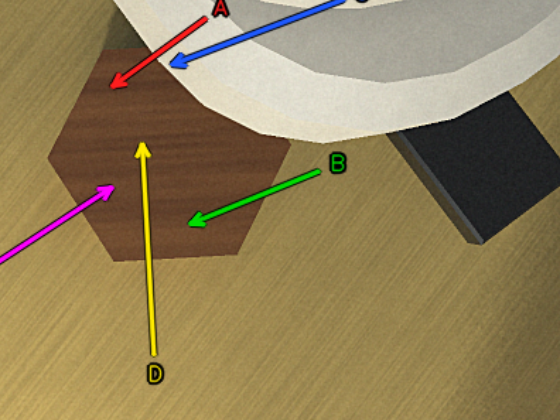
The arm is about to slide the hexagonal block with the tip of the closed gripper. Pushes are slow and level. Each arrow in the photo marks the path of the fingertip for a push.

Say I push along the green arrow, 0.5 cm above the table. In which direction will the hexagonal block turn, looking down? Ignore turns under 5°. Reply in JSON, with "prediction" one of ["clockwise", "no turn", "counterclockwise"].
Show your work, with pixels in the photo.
The push goes from [318, 171] to [191, 223].
In the photo, it goes mostly left.
The center of mass is at [165, 155].
The push's line passes below the center of mass.
Pushing left, below the center of mass, turns it clockwise.
Answer: {"prediction": "clockwise"}
